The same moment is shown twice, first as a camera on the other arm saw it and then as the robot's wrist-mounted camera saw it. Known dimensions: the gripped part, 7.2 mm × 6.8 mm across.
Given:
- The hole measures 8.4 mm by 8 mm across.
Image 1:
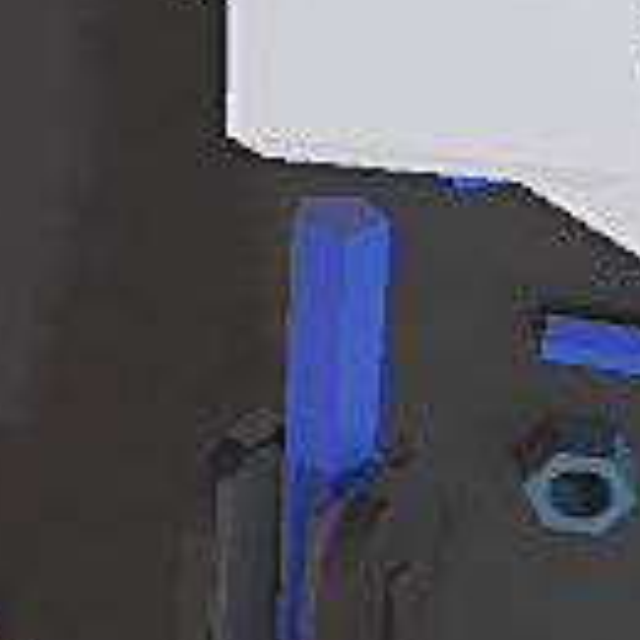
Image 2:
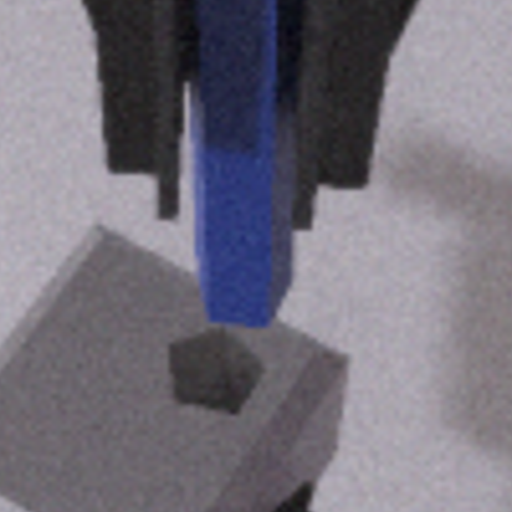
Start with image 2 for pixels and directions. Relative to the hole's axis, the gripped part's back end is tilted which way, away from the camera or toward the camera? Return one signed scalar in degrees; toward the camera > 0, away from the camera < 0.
+0.1
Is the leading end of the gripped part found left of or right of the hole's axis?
right
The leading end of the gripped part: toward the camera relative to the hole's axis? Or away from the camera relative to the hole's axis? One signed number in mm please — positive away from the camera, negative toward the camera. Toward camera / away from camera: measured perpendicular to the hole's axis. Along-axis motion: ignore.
-0.4
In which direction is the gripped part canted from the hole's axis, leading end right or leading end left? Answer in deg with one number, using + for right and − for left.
+0.9
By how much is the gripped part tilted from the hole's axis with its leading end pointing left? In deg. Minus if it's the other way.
-0.9
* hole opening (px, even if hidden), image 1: (377, 59)
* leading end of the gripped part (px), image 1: (339, 214)
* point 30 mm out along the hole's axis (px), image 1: (351, 418)
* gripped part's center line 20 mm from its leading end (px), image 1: (327, 440)
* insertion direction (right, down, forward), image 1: [0.14, -0.84, -0.53]
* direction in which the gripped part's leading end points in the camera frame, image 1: [0.12, -0.85, -0.52]
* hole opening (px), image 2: (214, 369)
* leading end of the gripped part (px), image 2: (243, 289)
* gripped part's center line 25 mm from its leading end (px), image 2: (243, 66)
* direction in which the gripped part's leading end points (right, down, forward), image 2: [-0.07, 0.36, 0.93]
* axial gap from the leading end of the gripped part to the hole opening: 12.6 mm
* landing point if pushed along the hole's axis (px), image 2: (240, 374)
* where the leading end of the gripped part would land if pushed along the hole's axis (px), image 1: (349, 53)
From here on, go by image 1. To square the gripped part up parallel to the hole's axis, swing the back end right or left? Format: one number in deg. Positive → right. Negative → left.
-0.7
